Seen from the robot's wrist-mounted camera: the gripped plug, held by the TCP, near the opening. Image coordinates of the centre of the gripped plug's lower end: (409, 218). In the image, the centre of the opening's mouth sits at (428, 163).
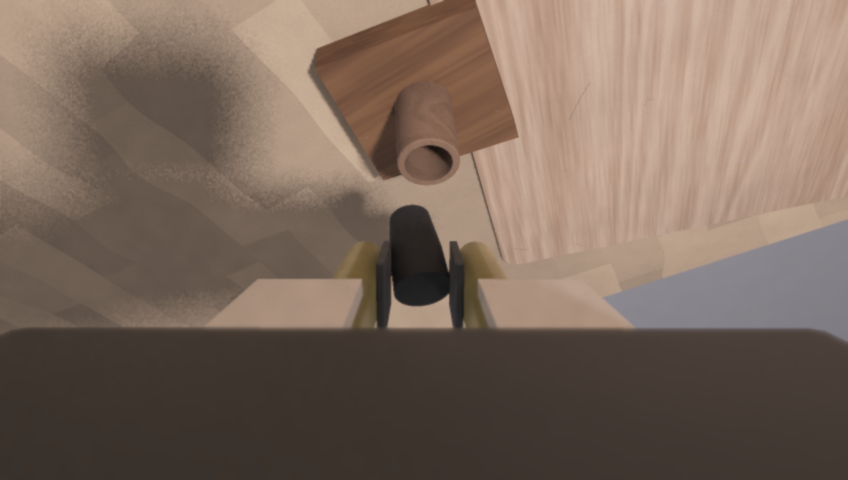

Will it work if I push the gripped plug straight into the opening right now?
No. Swing the gripped plug's tail end 6 degrees left, pivoting on its tip. Move the gripped plug 0.007 m right and 0.002 m toward the camera. Then slide it straight in.
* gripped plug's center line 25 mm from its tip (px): (422, 288)
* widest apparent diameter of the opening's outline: 48 px
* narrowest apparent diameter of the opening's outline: 36 px
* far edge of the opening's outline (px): (429, 181)
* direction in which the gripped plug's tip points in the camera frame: [-0.15, -0.76, 0.63]
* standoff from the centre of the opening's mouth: 0.021 m
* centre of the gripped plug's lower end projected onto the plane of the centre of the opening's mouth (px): (407, 169)
